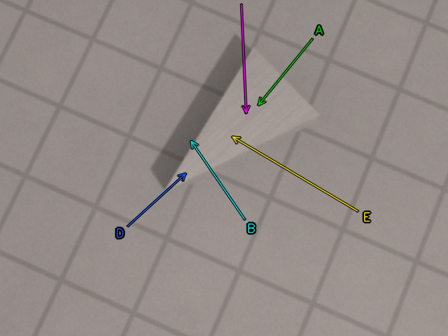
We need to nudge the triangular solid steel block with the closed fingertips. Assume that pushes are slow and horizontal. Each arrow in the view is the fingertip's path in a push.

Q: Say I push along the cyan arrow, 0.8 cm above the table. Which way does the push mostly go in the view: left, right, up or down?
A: up

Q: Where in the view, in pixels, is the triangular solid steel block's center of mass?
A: (245, 121)

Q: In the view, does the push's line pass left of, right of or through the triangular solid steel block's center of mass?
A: Left of it

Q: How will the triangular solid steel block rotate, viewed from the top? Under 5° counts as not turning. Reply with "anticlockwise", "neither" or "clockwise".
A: clockwise
